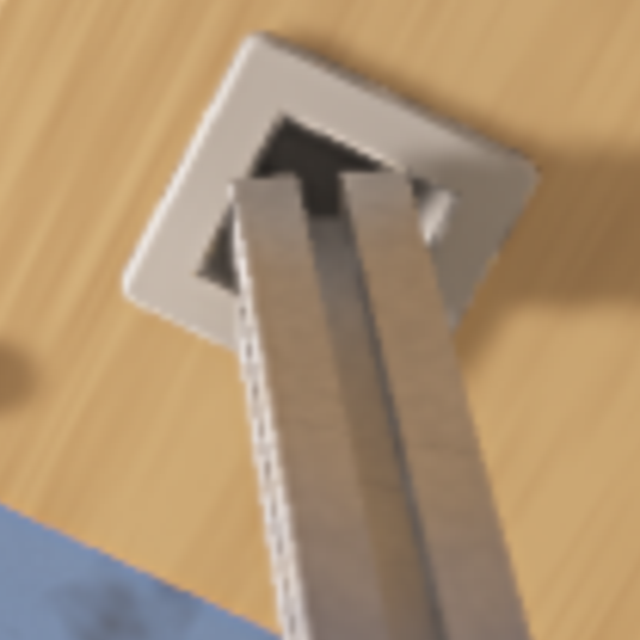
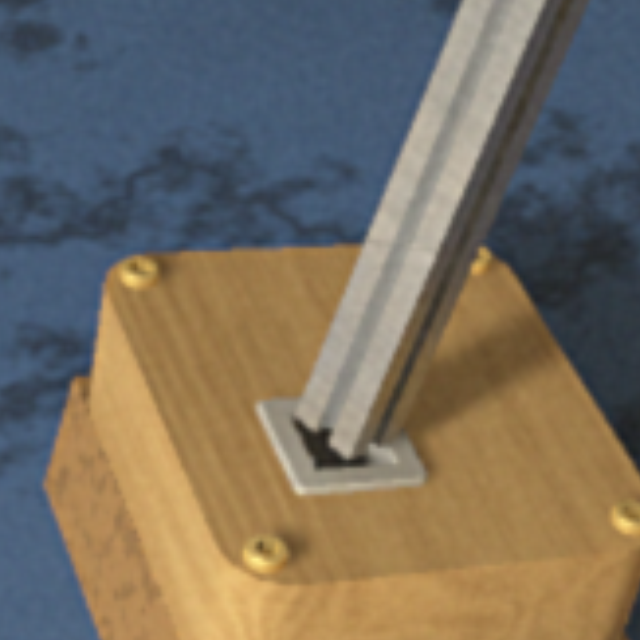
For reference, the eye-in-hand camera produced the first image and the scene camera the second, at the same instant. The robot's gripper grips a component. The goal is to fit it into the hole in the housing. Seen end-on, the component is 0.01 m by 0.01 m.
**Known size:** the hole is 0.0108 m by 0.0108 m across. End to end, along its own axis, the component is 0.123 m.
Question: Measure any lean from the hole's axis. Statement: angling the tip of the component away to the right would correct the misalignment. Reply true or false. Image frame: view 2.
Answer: true

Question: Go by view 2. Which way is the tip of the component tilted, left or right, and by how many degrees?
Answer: Left, 8.2 degrees

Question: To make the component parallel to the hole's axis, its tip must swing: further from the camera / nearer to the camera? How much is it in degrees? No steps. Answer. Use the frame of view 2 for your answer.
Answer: further, 5.4°

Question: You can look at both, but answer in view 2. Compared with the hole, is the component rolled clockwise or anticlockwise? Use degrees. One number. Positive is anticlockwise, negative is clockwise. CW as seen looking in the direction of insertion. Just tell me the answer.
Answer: 27.5

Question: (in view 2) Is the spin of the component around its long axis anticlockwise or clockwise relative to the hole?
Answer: anticlockwise
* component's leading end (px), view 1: (321, 252)
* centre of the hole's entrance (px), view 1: (327, 235)
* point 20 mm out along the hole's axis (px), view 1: (302, 381)
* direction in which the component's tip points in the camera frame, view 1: [-0.07, -0.45, 0.89]
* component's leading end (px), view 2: (345, 428)
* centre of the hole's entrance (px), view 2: (342, 438)
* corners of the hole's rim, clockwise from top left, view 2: (292, 415), (367, 409), (394, 461), (317, 467)
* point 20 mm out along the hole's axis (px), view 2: (371, 318)
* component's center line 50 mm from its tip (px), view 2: (482, 105)
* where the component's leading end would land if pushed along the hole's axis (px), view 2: (343, 440)
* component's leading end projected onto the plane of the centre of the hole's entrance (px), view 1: (323, 239)

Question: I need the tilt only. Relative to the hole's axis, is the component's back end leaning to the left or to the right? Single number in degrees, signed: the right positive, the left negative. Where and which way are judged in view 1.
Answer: 9.6

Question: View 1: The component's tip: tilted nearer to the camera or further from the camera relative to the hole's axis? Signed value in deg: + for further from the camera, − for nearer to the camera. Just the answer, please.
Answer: -1.9

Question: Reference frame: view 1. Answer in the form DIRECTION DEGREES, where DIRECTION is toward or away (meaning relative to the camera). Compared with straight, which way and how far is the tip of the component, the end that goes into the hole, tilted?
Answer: toward 1.9
